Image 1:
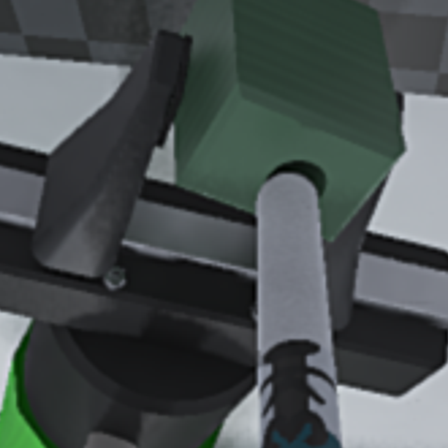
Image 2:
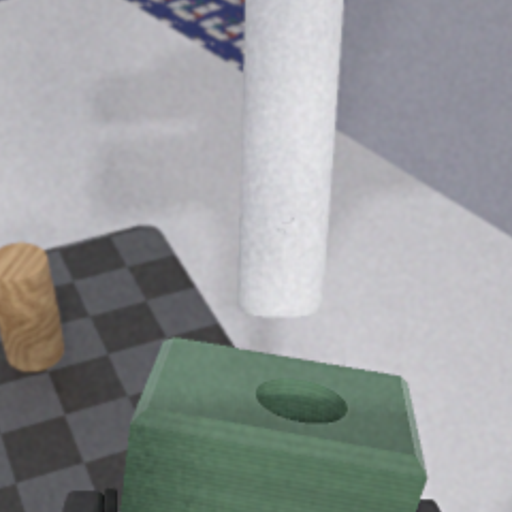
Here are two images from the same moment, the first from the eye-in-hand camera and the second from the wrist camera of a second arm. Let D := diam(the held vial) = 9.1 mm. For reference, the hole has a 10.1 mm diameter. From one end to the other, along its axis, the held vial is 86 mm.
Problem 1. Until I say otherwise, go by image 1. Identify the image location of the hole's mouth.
[295, 185]
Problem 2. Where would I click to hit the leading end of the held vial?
[286, 198]
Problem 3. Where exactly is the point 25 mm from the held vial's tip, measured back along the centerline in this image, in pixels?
[291, 288]
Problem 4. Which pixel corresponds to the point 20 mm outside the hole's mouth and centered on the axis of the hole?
[305, 274]
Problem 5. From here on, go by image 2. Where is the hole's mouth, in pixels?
[301, 400]
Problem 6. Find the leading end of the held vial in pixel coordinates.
[279, 309]
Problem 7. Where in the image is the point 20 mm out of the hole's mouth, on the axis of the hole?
[345, 217]
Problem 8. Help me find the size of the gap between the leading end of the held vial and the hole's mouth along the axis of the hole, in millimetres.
8.6
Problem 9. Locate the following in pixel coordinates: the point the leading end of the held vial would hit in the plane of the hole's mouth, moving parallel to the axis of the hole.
[264, 380]
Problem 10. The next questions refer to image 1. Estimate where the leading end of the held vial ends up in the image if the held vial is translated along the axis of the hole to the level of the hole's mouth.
[283, 161]
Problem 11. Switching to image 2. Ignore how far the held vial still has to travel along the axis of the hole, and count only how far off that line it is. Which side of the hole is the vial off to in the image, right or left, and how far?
Left, 4.4 mm
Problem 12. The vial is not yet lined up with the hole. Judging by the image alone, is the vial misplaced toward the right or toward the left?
Toward the left
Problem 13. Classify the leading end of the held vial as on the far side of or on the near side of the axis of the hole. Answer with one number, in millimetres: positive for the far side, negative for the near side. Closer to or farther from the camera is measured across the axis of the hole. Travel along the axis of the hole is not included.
3.1
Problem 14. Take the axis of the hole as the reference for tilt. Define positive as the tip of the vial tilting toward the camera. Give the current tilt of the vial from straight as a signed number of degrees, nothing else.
10
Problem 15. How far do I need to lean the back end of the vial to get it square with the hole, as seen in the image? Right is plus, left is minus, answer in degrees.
9°
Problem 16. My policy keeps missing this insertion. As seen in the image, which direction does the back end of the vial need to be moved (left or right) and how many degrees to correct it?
Right, 9 degrees
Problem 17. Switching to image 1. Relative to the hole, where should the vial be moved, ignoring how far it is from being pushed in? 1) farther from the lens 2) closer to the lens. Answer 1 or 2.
1
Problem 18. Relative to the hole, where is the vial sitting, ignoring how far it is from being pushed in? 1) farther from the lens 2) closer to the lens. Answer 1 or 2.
2
